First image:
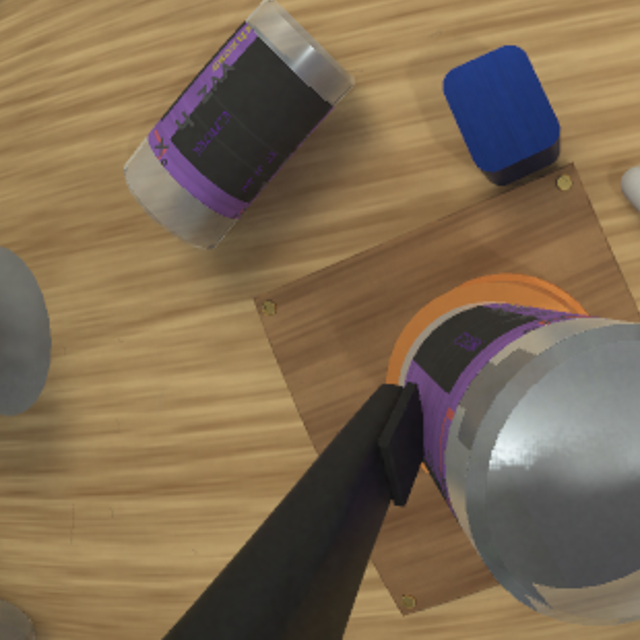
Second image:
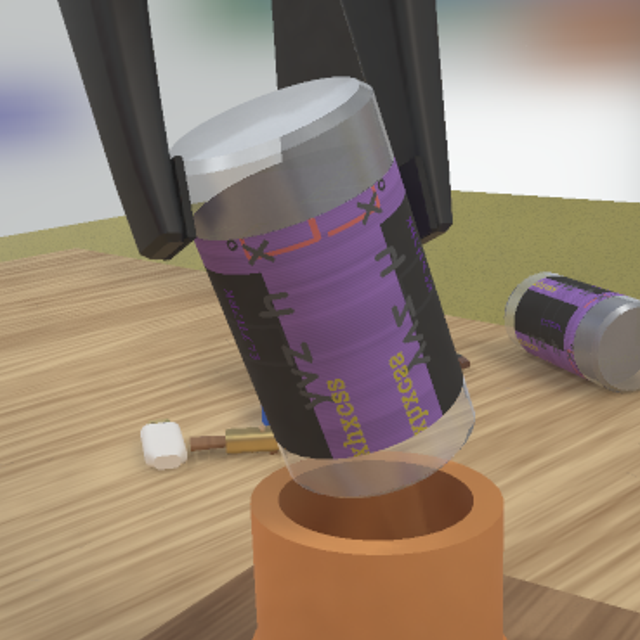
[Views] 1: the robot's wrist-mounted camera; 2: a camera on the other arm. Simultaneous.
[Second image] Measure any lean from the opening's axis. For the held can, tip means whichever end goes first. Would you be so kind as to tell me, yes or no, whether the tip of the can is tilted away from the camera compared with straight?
Yes

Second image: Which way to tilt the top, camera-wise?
Away from the camera.

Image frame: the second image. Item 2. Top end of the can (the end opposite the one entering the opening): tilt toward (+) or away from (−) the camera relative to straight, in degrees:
12°

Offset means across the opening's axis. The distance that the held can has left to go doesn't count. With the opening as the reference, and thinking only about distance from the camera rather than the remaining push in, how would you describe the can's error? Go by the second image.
Closer to the camera than the target

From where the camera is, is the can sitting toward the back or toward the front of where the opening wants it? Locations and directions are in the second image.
front

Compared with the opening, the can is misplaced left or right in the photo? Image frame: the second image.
Right

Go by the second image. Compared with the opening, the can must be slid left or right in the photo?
Left

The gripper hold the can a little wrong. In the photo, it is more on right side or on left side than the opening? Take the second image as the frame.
Right side

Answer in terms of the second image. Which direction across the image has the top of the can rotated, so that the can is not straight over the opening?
Left
